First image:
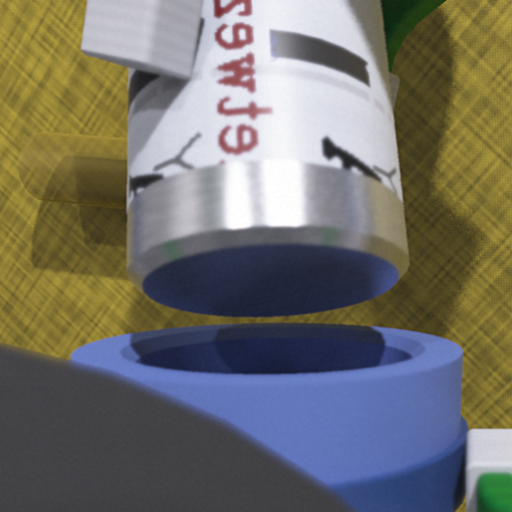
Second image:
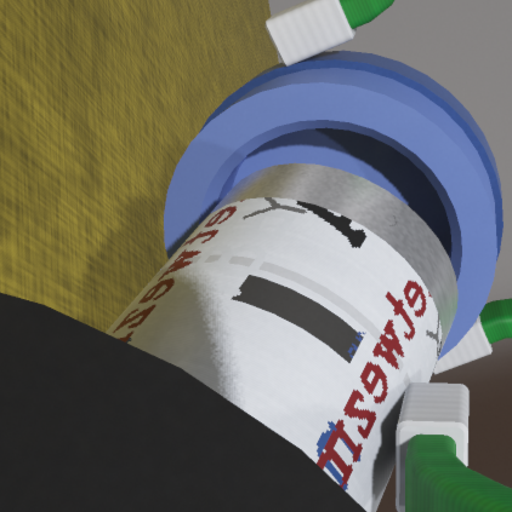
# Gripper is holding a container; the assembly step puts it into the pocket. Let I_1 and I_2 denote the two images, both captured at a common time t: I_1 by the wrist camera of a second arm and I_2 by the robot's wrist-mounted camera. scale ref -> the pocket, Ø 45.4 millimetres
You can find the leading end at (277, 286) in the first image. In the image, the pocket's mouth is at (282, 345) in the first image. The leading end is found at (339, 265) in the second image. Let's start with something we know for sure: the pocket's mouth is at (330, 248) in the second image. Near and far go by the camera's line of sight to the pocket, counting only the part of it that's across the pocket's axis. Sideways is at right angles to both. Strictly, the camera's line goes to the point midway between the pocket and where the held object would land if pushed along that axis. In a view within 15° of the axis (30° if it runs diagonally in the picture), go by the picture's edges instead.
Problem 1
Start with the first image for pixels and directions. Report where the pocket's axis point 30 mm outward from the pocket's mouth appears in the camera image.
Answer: (284, 169)

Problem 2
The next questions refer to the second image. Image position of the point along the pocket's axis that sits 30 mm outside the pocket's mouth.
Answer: (296, 326)

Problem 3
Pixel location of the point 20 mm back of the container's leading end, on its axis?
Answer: (289, 345)

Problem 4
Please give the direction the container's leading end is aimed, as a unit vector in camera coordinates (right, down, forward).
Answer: [0.27, -0.61, 0.74]

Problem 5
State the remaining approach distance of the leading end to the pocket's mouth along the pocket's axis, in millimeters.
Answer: 11 mm

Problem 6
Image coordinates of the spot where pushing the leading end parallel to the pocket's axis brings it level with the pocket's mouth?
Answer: (348, 241)

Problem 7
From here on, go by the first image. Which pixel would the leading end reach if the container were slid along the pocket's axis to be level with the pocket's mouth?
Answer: (276, 349)

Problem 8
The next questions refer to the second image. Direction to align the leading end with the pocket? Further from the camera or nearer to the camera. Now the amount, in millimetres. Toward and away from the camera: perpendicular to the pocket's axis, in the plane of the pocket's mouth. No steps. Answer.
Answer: 3 mm further

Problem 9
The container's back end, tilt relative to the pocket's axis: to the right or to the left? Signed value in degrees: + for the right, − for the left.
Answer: -7

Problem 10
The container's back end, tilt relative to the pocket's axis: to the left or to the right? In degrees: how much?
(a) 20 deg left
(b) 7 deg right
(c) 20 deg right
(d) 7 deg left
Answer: d

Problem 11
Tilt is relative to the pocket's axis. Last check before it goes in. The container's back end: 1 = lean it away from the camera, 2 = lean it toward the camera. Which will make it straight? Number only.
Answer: 2

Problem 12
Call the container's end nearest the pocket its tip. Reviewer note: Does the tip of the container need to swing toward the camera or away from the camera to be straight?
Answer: The tip needs to swing 20° away from the camera.

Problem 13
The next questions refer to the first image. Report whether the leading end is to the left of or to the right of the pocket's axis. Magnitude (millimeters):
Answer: 1 mm left

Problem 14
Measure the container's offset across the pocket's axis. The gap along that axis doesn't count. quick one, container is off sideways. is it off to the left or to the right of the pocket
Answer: to the left
